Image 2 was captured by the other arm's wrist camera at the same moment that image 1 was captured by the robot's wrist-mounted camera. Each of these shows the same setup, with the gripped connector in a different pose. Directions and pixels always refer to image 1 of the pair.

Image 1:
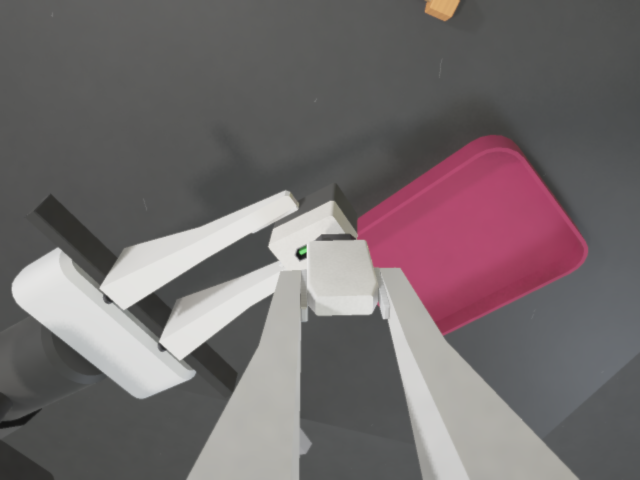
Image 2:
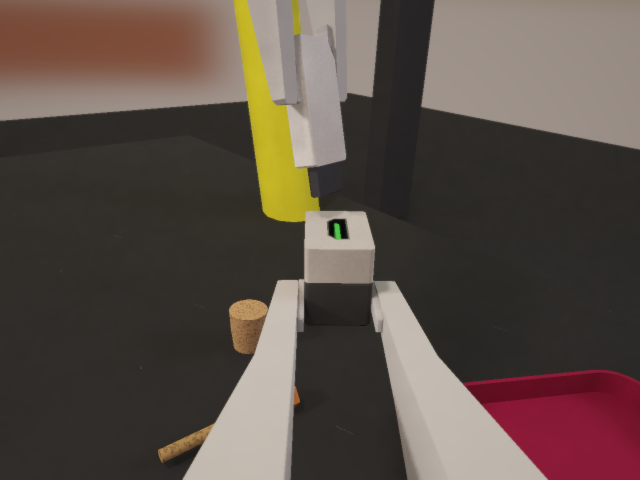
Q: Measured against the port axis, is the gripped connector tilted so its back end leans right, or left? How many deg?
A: right, 4.4°
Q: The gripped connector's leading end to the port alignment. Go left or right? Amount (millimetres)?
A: left, 8 mm
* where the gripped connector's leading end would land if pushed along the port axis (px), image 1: [336, 229]

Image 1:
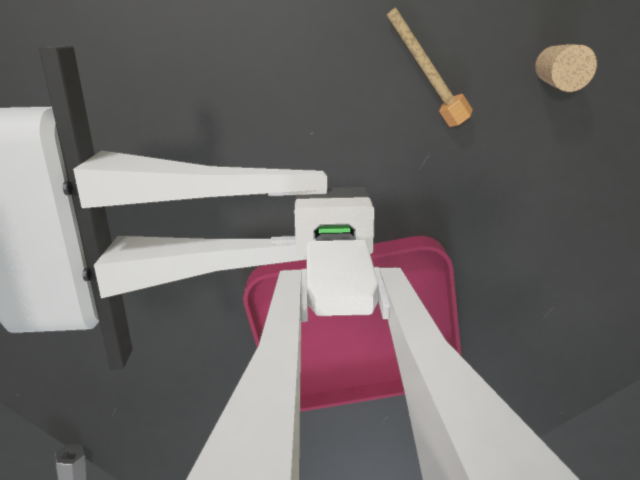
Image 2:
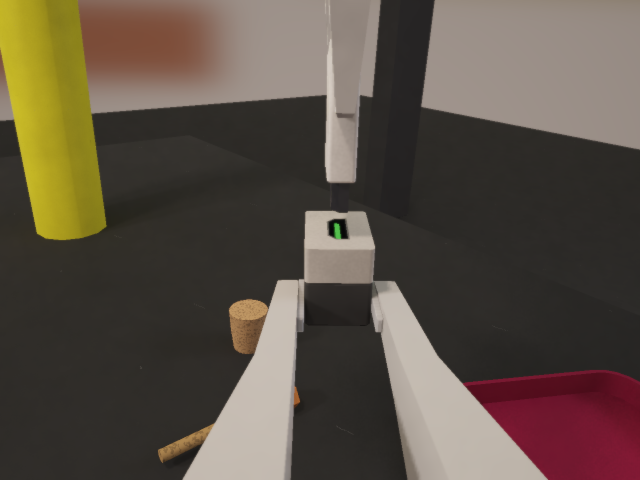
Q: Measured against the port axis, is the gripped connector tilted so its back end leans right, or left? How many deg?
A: 0.0°
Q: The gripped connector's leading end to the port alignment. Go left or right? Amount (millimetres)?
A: 0 mm
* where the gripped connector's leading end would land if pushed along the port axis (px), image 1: [334, 231]

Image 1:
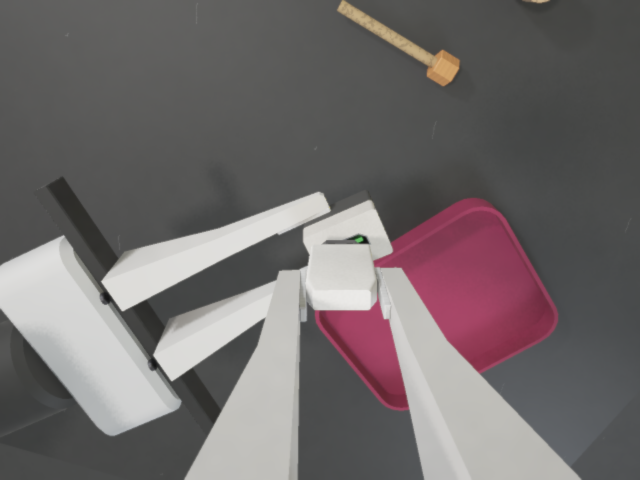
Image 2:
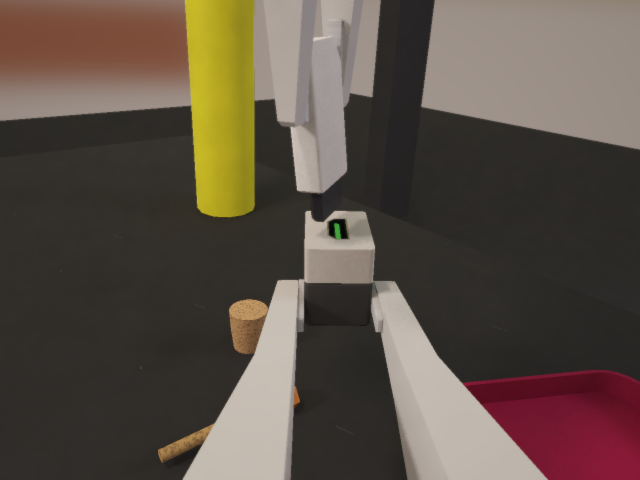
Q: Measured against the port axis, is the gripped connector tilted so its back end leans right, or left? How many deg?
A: left, 2.2°
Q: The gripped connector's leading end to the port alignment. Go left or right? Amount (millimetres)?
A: right, 3 mm
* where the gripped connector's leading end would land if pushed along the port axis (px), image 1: [339, 239]
